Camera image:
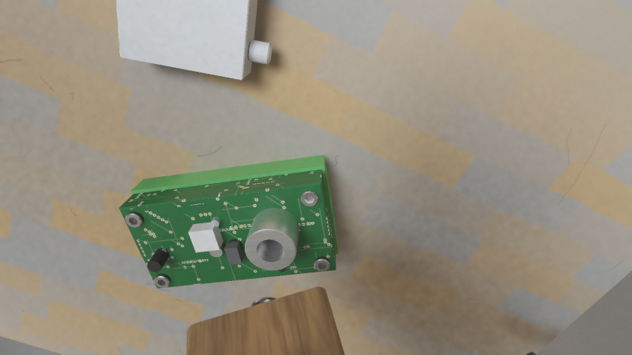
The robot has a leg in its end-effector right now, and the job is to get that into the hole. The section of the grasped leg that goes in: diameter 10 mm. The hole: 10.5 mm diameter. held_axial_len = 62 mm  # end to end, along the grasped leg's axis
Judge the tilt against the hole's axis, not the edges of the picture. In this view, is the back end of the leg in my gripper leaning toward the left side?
No
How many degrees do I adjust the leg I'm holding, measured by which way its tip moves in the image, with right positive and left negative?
14.9°
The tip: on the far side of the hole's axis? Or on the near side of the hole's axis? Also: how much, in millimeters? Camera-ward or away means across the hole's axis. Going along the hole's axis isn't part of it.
Near side, 4.4 mm
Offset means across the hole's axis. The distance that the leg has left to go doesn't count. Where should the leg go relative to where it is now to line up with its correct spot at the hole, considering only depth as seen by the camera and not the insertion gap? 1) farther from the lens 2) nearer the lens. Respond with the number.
1
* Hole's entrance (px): [270, 251]
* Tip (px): [265, 308]
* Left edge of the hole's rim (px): [256, 248]
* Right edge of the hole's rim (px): [284, 253]
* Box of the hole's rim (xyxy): [256, 239, 284, 262]
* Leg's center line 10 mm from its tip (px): [269, 337]
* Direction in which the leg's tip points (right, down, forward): [-0.24, -0.42, 0.87]
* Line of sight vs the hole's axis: 39.1°
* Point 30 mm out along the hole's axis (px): [255, 314]
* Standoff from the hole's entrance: 31.1 mm
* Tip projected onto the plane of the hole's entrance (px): [278, 242]
